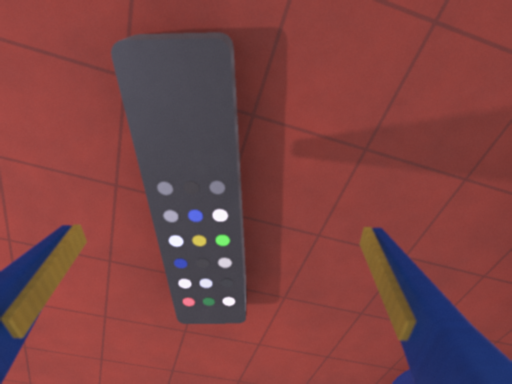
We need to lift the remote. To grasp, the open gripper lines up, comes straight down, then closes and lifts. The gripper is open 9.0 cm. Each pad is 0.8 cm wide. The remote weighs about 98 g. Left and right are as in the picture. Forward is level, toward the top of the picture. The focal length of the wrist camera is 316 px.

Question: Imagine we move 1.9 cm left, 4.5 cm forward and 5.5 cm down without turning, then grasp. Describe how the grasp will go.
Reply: It's held firmly, and lifts cleanly.
